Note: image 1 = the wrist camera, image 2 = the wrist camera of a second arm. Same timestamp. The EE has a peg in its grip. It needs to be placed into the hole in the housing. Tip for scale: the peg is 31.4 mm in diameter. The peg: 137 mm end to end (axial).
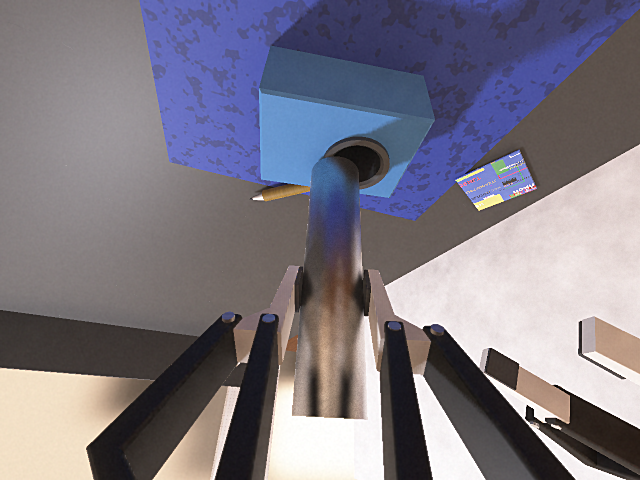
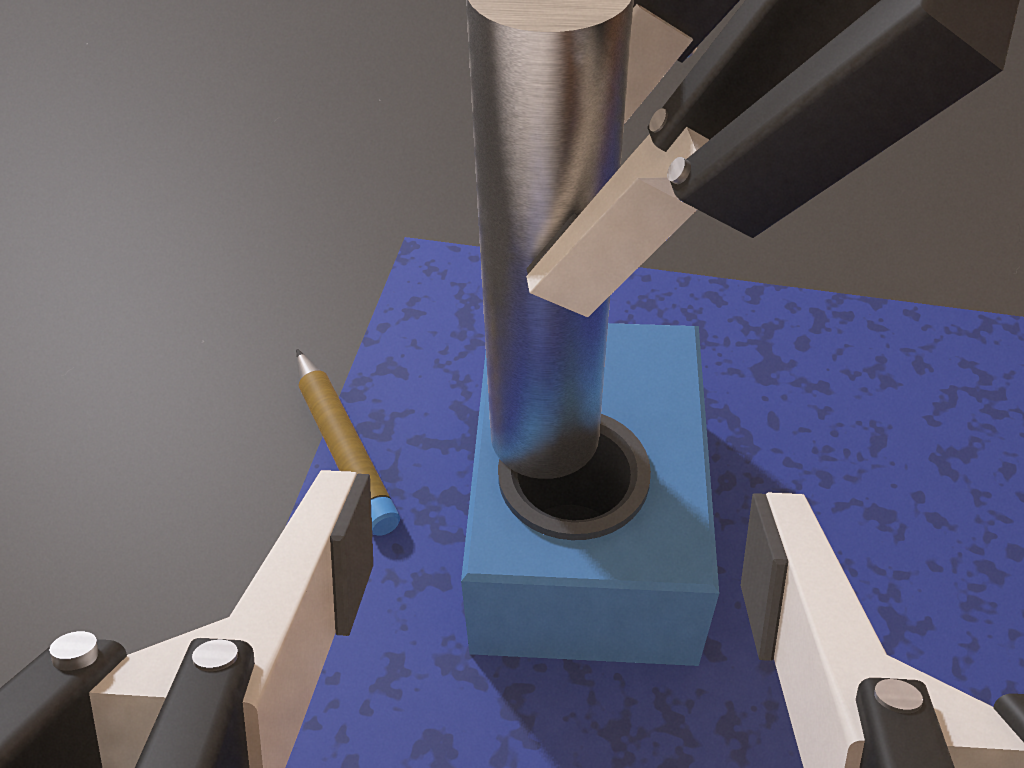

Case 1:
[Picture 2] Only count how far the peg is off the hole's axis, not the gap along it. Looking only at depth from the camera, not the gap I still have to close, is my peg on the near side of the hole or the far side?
It's on the far side.
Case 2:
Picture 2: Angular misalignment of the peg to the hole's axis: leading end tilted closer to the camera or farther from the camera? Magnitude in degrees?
0 degrees
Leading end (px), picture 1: [335, 174]
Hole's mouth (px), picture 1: [355, 167]
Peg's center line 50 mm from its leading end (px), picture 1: [333, 238]
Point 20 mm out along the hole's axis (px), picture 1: [356, 191]
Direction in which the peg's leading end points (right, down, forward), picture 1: [0.04, -0.85, 0.52]
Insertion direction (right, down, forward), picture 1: [0.04, -0.85, 0.52]
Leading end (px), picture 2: [544, 434]
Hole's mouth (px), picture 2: [574, 468]
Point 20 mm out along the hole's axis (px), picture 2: [576, 424]
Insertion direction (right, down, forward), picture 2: [0.02, 0.64, 0.76]
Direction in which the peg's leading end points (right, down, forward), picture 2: [0.02, 0.64, 0.76]
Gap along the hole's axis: 0.1 mm
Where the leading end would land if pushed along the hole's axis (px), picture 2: [544, 434]
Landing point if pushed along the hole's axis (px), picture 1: [335, 174]
